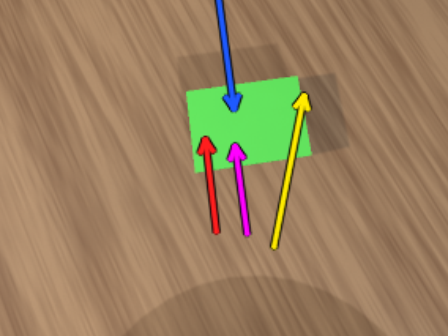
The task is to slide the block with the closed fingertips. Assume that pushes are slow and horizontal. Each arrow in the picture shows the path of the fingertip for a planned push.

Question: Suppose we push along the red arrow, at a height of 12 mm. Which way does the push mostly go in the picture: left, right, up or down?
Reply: up

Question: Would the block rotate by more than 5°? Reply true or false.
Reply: true
